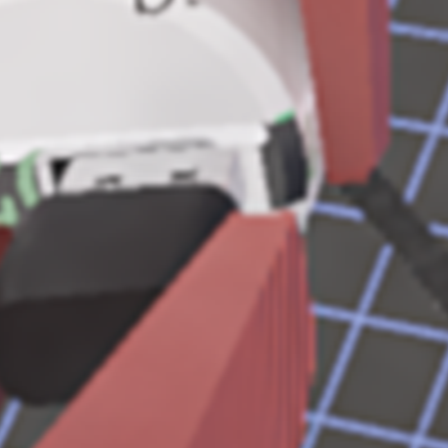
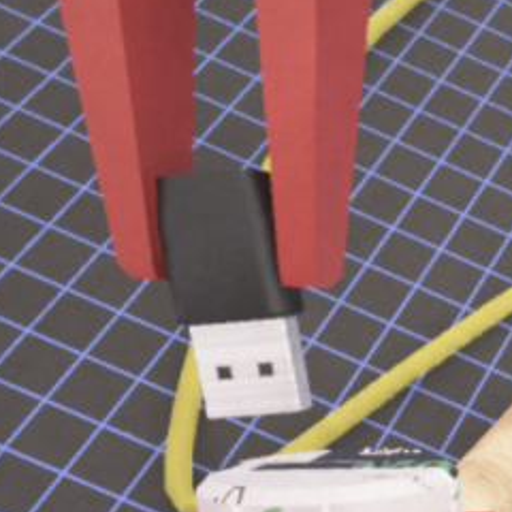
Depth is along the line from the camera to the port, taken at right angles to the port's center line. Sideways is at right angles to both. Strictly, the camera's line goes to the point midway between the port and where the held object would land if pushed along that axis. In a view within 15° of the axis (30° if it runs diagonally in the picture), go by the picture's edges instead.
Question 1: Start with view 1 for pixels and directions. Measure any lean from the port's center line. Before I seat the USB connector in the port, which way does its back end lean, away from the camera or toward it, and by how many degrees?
Toward the camera, by 4 degrees.
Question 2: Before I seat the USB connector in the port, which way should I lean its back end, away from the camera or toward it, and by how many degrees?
Away from the camera, by 4 degrees.
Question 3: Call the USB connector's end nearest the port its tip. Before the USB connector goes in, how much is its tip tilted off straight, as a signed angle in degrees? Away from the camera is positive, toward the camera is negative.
+4°
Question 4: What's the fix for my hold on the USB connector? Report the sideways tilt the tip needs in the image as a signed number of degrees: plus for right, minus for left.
3°
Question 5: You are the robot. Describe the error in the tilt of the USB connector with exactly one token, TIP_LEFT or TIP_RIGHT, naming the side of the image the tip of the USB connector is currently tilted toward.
TIP_LEFT
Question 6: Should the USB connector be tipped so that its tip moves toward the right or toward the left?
Its tip should move toward the right.
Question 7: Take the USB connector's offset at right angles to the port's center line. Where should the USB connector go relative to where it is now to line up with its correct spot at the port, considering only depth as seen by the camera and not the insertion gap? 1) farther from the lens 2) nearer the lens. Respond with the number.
1
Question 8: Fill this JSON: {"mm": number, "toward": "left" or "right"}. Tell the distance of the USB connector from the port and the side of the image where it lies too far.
{"mm": 2, "toward": "right"}
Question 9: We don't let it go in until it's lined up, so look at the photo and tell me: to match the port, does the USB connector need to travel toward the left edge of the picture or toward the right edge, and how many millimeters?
Toward the left edge, 2 mm
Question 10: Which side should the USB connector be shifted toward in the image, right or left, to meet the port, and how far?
Left, 2 mm
